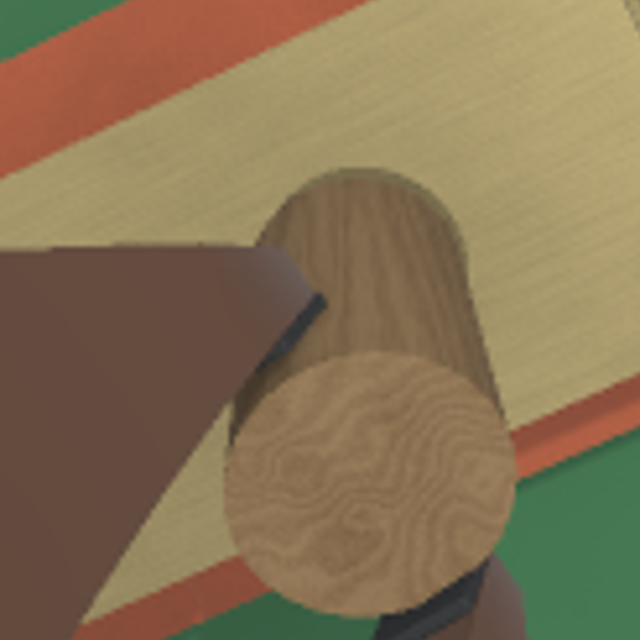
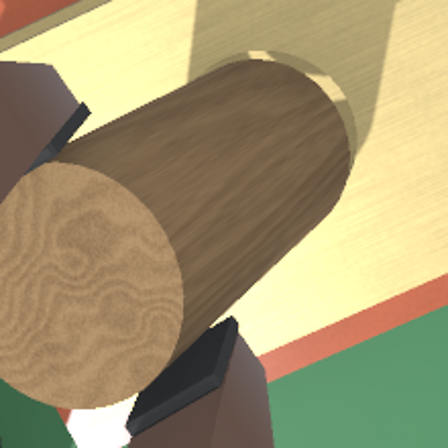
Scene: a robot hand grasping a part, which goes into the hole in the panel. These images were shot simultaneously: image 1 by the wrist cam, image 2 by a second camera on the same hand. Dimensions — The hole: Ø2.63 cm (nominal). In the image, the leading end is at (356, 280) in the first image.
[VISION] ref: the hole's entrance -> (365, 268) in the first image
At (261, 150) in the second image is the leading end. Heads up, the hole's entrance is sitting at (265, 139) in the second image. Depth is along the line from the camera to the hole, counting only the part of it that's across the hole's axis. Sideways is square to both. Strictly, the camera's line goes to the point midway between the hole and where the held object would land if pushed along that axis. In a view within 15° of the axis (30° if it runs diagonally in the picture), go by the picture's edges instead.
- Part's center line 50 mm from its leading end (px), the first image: (371, 461)
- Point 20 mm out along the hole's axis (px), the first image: (327, 317)
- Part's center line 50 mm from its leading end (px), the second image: (89, 270)
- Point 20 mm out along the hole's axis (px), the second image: (246, 188)
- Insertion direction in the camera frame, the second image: [0.00, -0.21, 0.98]
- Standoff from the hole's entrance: 5.1 mm
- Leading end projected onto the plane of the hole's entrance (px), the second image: (265, 139)
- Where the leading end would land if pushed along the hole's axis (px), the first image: (365, 268)

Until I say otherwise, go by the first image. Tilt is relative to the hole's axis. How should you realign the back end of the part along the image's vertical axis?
Tilt it up

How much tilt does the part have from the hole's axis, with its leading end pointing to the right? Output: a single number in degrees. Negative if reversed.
-14

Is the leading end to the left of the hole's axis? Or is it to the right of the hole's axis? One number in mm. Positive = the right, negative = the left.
0.0
